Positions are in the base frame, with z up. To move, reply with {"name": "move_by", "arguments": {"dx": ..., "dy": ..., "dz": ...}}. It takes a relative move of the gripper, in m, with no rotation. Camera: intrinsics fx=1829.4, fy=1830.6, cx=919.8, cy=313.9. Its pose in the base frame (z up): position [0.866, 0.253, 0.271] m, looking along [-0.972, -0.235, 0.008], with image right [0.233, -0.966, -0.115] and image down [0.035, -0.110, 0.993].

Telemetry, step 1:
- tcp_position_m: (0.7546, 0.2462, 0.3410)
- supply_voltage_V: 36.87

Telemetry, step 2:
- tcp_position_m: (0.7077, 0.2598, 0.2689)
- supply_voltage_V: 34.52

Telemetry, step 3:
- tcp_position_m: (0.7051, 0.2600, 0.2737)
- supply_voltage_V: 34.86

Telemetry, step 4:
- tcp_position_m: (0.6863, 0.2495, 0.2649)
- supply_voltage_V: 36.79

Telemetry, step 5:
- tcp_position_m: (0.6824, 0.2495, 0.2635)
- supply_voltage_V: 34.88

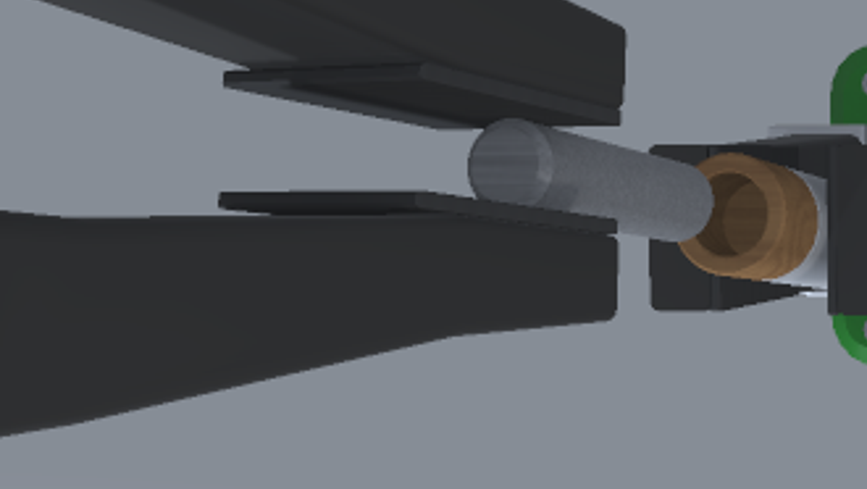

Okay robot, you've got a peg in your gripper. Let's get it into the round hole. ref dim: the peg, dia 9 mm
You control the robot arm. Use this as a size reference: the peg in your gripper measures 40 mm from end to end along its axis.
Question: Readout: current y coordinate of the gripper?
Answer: 0.2495 m

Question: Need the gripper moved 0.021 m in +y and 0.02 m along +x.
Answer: {"name": "move_by", "arguments": {"dx": 0.0200, "dy": 0.0210, "dz": 0.0000}}

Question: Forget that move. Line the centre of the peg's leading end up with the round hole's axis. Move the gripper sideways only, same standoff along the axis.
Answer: {"name": "move_by", "arguments": {"dx": 0.0008, "dy": -0.0014, "dz": 0.0002}}

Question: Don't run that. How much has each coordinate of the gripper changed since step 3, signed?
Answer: (-0.0227, -0.0105, -0.0102)

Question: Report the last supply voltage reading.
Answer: 34.88 V
